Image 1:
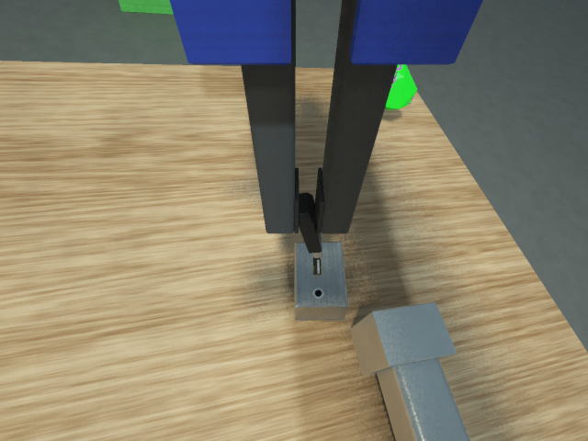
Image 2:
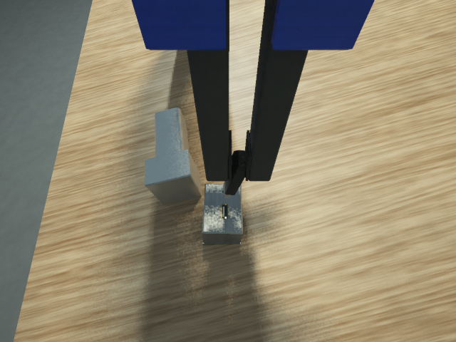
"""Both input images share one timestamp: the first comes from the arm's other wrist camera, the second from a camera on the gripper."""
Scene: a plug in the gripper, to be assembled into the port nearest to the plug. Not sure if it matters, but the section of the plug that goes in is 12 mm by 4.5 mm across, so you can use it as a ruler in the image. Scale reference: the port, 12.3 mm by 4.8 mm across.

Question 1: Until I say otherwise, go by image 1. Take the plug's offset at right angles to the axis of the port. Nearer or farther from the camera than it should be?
nearer

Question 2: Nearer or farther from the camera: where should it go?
farther

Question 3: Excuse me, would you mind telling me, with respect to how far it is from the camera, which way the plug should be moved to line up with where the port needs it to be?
Farther from the camera

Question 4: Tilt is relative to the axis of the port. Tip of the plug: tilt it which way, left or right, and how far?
10° to the left

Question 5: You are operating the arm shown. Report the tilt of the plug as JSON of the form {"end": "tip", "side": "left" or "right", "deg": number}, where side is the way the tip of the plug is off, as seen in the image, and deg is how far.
{"end": "tip", "side": "right", "deg": 10}

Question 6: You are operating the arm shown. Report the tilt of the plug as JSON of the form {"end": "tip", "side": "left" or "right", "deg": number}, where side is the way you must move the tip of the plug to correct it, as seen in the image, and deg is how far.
{"end": "tip", "side": "left", "deg": 10}
